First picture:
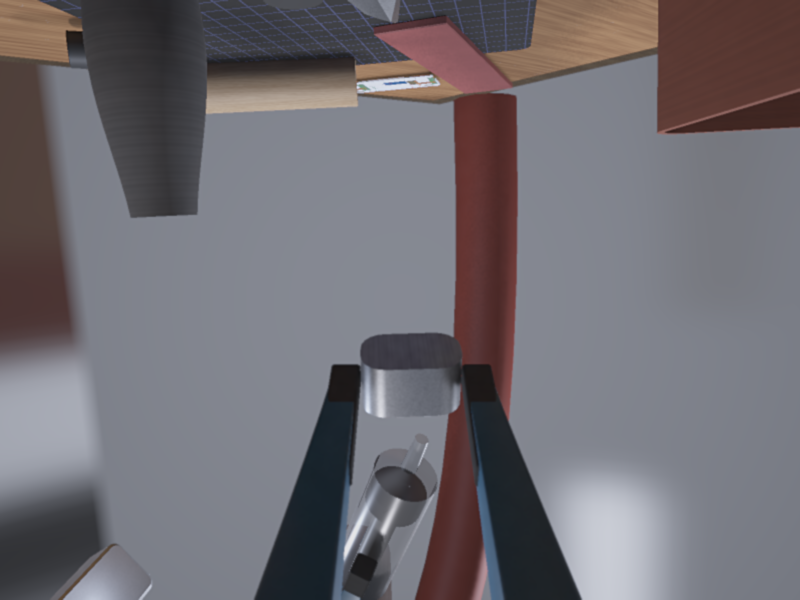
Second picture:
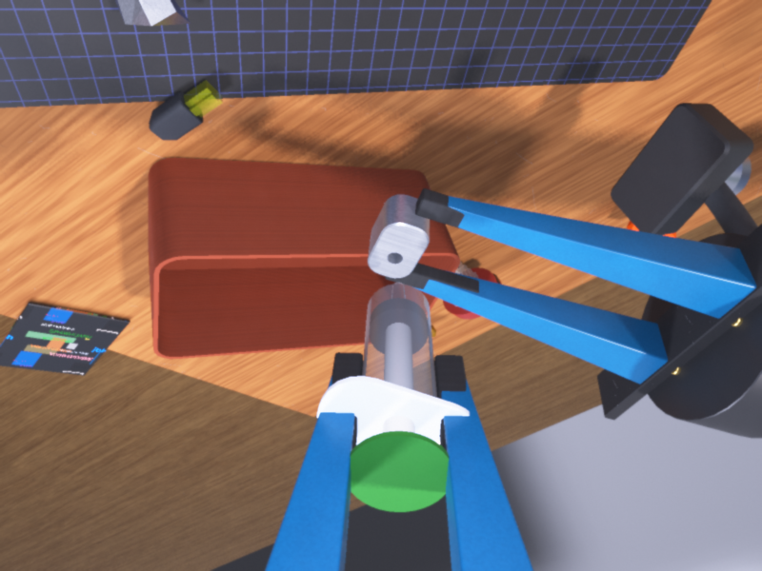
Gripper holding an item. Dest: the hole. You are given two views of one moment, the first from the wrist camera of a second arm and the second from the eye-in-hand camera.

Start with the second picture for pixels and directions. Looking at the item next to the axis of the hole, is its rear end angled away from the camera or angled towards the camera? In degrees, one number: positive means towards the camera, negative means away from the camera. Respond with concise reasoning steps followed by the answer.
If it were straight, the item would be seen about 48° from end-on
It's seen about 30° from end-on
Its rear end leans 48 - 30 = 18° towards the camera, so its tip points away from the camera
=> 18
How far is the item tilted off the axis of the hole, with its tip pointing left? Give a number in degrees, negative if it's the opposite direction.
2
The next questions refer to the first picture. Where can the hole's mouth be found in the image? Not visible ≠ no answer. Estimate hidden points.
[420, 398]
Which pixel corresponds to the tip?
[421, 438]
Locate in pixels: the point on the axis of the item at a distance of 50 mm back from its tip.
[374, 544]
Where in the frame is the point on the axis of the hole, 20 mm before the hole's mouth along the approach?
[419, 451]
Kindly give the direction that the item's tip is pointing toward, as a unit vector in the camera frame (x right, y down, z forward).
[0.30, -0.81, -0.51]
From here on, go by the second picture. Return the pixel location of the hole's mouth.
[394, 258]
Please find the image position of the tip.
[398, 287]
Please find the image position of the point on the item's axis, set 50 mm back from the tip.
[398, 379]
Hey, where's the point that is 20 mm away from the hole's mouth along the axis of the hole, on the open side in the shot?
[391, 299]
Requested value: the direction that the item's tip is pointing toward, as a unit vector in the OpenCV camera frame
[0.02, -0.50, 0.87]
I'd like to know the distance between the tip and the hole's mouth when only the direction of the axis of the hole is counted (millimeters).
13.1 mm
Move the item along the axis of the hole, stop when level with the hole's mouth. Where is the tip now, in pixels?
[400, 260]
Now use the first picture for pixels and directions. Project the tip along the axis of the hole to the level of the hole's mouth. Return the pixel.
[422, 403]
